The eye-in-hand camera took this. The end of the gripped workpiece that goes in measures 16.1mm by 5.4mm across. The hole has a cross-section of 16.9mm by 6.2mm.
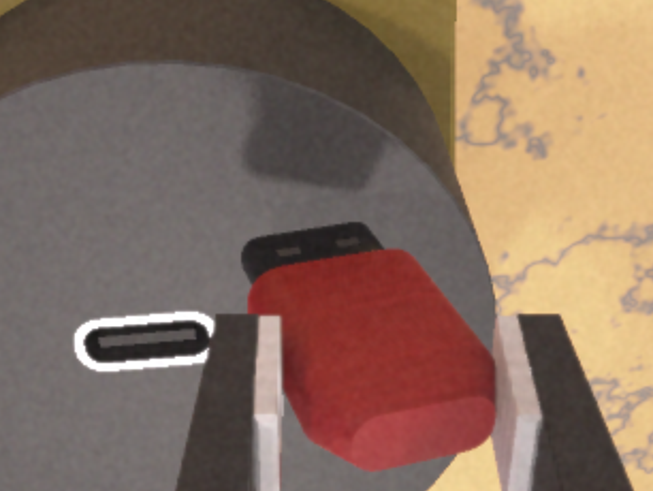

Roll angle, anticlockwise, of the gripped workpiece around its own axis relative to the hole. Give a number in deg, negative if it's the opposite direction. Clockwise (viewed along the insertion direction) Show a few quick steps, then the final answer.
Across its tip, its midline runs from (240, 258) to (369, 237)
Matched to the hole, that would run from (241, 262) to (369, 234)
So it's rolled about 4° clockwise
=> -4
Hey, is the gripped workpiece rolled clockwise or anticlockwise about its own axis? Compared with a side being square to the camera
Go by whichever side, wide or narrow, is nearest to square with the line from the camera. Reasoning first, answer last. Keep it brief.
Across its tip, its midline runs from (240, 258) to (369, 237)
Square to the camera, that would run from (249, 284) to (363, 211)
So it's rolled about 27° clockwise
=> Clockwise
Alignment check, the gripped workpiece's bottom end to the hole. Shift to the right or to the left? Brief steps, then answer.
Tip at (306, 248), hole at (147, 341)
Gap along the axis ≈ 8.7 mm
Pushed straight in, it lands at (302, 211)
Its miss has a component of 153.5 px to the right
Scale that way ≈ 7.72 px/mm
Offset = 153.5 / 7.72 = 19.9 mm
=> Left
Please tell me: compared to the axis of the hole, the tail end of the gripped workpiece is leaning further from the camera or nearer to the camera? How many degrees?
3 degrees nearer
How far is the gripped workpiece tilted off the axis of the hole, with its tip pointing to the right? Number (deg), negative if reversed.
-14
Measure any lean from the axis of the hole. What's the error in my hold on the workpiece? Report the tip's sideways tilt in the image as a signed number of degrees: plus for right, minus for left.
-14°
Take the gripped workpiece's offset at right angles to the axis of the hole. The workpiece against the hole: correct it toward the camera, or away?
away
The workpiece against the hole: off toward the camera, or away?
toward the camera
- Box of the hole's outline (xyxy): [83, 319, 210, 363]
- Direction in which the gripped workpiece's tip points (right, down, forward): [-0.30, -0.46, 0.83]
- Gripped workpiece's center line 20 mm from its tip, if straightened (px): (316, 348)
